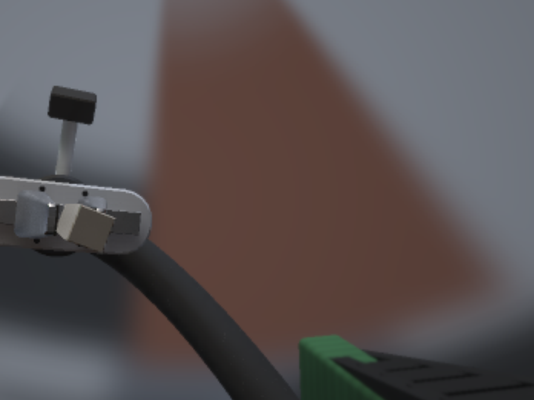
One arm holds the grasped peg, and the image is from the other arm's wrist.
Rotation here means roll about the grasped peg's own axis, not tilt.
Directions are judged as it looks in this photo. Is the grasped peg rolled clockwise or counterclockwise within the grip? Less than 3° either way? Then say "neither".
clockwise
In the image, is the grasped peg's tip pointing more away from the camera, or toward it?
toward
